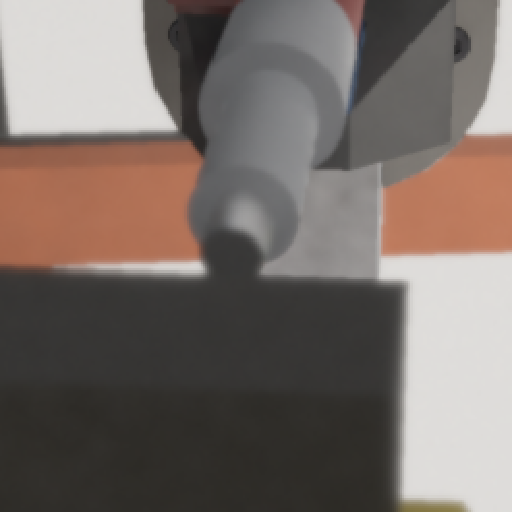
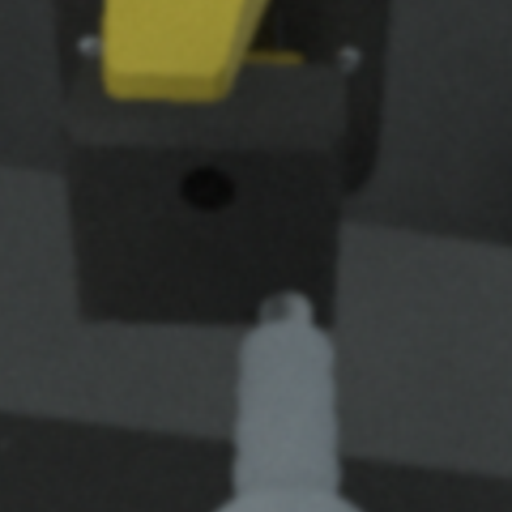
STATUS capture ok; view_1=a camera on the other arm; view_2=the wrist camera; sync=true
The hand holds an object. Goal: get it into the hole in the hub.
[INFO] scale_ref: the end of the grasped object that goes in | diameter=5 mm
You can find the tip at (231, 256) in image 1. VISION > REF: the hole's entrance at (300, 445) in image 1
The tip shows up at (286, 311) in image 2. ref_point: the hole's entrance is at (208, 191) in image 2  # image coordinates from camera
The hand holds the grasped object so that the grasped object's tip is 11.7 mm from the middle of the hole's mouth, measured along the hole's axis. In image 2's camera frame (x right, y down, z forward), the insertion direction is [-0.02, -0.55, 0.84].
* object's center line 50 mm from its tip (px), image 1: (295, 28)
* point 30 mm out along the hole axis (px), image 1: (332, 255)
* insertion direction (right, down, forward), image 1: [-0.02, 0.46, -0.89]
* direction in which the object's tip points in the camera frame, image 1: [-0.02, 0.49, -0.87]
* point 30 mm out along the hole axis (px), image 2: (174, 397)
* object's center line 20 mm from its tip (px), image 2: (286, 468)
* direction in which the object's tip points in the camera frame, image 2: [-0.06, -0.55, 0.83]
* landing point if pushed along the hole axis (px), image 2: (289, 241)
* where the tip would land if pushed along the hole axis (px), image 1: (208, 333)
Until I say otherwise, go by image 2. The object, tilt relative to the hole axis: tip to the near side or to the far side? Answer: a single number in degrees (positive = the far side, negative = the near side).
0.0
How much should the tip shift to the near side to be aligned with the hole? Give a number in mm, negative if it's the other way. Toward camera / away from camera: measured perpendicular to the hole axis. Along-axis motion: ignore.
5.4
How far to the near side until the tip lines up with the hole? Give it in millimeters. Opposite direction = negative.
5.4
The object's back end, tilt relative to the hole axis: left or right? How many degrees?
right, 1.8°
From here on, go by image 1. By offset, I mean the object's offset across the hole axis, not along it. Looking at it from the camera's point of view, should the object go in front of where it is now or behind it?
behind
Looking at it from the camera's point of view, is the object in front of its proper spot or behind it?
front
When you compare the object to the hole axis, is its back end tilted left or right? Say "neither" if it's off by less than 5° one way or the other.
neither
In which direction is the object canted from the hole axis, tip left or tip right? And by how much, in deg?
right, 0.5°
